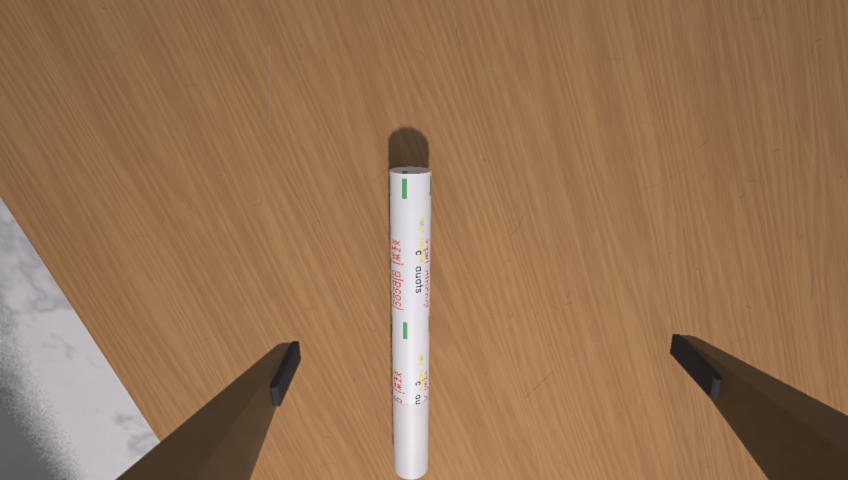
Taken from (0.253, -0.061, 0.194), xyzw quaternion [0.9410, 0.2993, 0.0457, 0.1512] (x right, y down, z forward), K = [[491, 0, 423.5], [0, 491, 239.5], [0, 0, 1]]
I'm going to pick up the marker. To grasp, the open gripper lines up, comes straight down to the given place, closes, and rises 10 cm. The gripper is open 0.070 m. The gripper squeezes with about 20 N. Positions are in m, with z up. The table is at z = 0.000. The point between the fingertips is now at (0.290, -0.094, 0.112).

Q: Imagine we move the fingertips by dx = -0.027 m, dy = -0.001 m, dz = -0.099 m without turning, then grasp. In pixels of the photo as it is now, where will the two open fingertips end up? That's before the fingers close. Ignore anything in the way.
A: (301, 174) and (488, 170)

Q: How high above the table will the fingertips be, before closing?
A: 0.013 m

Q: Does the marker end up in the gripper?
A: No
